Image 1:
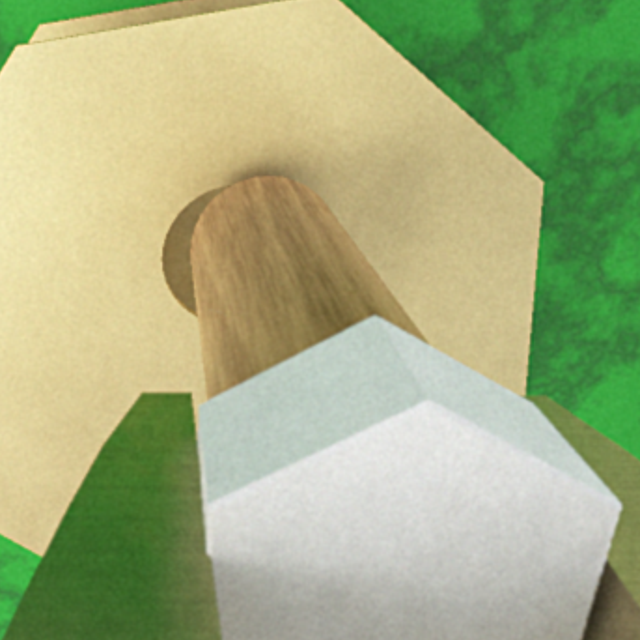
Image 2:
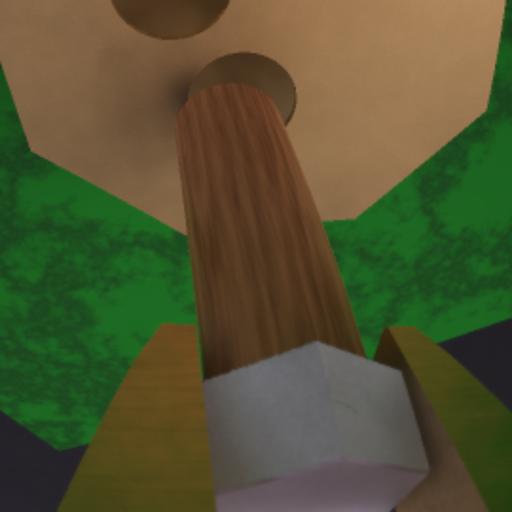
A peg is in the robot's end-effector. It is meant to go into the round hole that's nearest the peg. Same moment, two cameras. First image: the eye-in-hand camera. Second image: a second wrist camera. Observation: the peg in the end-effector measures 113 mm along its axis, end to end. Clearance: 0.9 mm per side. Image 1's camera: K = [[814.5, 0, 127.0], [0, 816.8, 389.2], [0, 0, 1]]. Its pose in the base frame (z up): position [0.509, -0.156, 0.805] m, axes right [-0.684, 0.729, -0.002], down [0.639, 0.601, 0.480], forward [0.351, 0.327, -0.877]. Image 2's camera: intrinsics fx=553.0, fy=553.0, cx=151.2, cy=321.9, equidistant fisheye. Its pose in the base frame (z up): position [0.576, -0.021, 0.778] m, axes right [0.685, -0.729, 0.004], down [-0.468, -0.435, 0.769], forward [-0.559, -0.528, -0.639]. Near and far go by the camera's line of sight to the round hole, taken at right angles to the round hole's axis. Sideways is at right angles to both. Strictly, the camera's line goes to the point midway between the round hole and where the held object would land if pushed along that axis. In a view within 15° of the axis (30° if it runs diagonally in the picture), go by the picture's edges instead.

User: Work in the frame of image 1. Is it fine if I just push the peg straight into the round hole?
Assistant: No. Tilt the peg's back end 3° to the far side, pivoting on its tip. Move the peg 6.6 mm left and 2.4 mm to the far side. Then guide it straight in.
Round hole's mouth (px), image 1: (234, 257)
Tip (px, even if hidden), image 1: (263, 247)
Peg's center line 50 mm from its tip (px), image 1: (297, 337)
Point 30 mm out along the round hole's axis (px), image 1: (252, 309)
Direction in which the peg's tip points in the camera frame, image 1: [0.03, -0.45, 0.89]
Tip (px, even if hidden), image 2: (227, 126)
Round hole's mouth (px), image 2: (242, 102)
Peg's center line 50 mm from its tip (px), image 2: (256, 241)
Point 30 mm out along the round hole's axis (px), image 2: (257, 155)
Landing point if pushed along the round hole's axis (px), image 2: (224, 115)
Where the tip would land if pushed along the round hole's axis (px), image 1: (258, 237)
